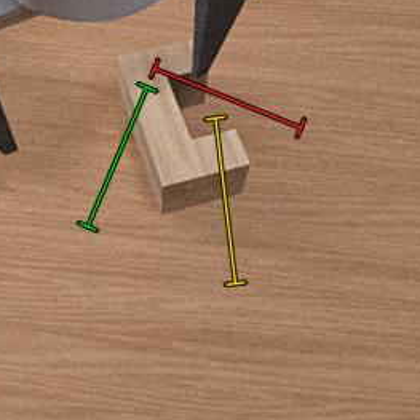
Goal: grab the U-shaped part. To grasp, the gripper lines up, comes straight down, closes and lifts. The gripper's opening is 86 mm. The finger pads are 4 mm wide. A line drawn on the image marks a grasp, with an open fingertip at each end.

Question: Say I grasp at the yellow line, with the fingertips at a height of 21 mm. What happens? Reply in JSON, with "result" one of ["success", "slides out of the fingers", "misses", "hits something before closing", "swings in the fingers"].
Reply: {"result": "success"}
